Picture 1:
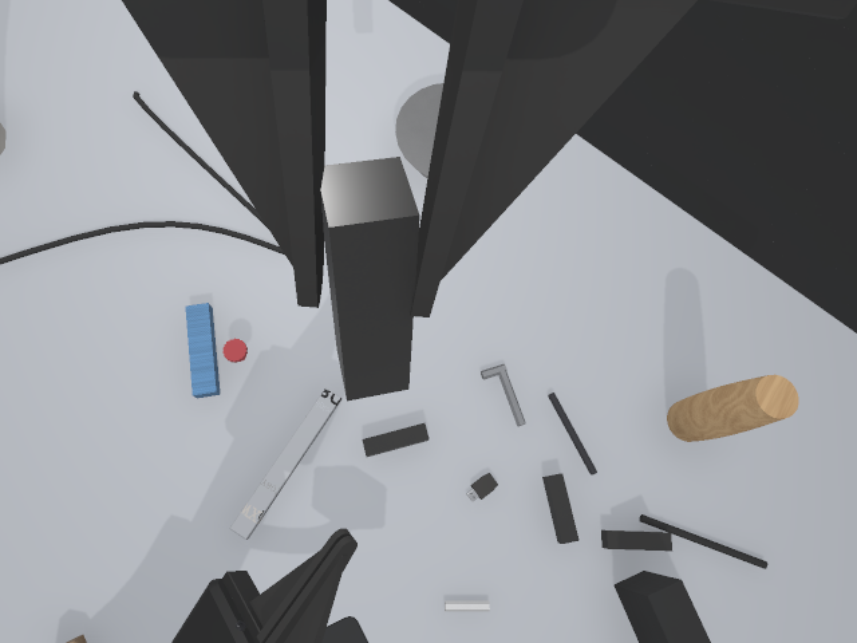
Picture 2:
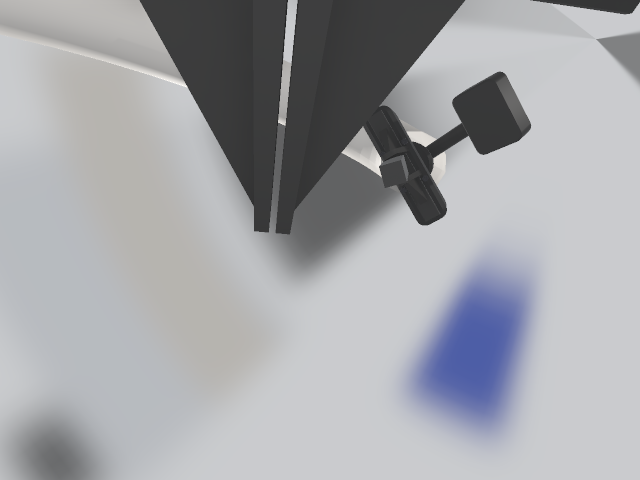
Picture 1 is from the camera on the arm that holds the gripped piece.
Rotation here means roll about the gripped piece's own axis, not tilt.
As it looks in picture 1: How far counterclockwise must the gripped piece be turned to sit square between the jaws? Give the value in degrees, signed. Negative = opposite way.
-15
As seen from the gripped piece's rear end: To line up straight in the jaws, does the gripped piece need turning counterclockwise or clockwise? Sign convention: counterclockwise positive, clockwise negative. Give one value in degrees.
-15
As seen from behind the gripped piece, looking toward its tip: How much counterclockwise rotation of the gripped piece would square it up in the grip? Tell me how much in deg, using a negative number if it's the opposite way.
-15
